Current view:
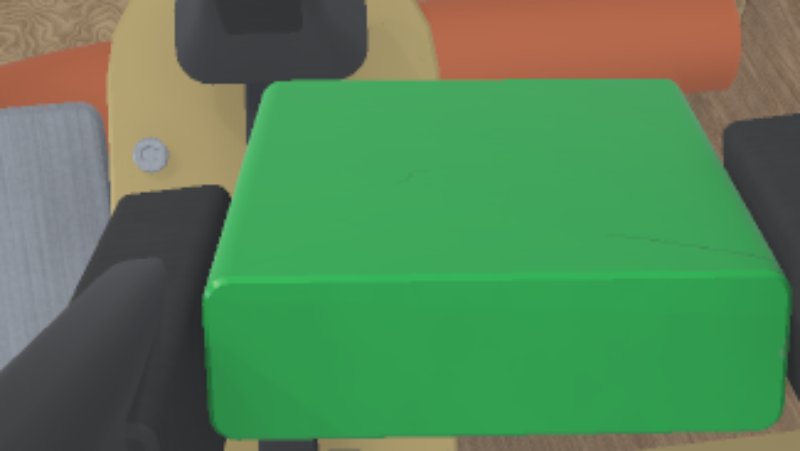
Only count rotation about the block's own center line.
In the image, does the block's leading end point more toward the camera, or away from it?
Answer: away
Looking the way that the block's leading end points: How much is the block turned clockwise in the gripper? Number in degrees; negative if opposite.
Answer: 7
